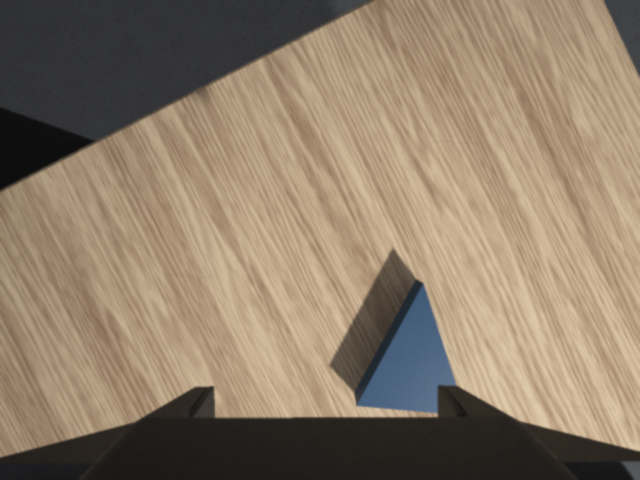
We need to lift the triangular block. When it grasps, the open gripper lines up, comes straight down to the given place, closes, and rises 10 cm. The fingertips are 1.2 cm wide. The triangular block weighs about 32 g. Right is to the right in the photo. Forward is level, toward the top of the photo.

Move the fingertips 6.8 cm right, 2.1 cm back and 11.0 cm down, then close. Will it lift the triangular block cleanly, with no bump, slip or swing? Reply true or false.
false
